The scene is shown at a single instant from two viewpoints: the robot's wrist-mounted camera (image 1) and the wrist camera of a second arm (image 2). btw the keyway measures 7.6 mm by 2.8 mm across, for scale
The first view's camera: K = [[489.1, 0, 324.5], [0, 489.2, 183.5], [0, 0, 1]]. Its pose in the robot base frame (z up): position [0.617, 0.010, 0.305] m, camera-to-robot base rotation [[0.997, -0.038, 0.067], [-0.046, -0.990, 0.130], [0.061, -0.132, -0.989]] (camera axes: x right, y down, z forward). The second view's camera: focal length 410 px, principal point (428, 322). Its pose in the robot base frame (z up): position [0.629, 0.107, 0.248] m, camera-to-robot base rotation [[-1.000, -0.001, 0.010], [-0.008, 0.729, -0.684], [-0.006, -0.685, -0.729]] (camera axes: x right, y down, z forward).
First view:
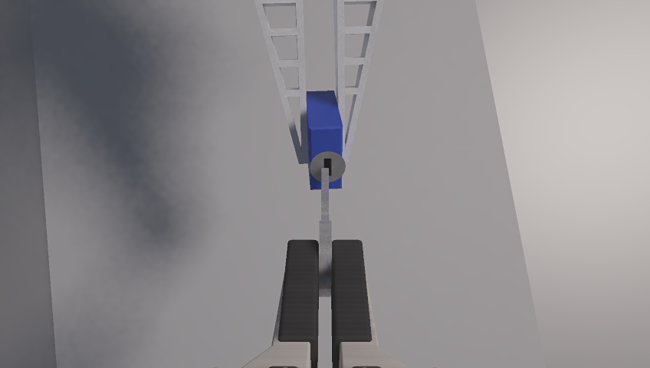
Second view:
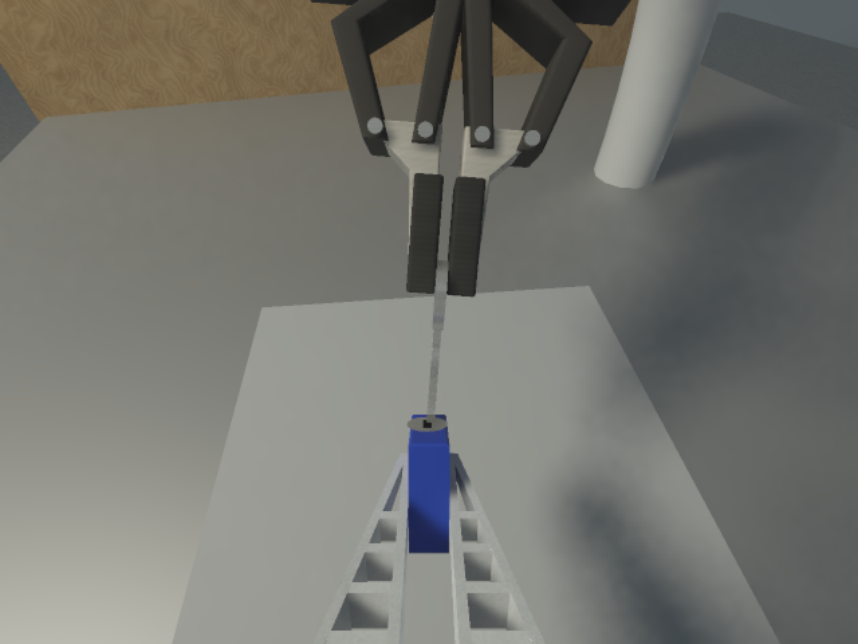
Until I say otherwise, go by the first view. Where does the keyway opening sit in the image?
(327, 167)
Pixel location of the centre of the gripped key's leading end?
(325, 170)
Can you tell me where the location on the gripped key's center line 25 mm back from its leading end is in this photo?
(325, 218)
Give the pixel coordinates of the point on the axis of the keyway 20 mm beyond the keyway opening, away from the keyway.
(332, 197)
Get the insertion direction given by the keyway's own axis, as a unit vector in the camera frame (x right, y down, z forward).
[-0.08, -0.54, 0.84]
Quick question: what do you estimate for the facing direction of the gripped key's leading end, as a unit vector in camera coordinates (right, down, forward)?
[0.00, -0.66, 0.75]
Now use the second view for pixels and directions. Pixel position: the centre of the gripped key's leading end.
(430, 421)
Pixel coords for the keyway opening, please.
(427, 424)
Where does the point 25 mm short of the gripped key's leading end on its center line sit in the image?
(436, 346)
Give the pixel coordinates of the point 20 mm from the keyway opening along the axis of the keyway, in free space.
(427, 364)
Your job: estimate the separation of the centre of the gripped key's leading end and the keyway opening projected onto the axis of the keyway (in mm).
0
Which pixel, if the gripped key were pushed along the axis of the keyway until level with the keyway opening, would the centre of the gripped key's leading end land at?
(430, 422)
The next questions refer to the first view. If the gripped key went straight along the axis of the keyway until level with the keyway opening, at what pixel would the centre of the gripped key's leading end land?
(324, 169)
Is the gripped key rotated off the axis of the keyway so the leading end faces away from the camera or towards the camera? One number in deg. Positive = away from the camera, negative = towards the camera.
-7.9
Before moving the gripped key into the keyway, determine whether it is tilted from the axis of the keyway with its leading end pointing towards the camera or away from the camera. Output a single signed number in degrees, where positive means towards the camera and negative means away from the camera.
7.9
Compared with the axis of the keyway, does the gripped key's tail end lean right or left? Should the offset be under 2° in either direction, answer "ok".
left
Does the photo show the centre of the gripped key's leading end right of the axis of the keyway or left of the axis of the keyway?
left
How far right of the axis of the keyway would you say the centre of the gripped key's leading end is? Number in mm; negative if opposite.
-1
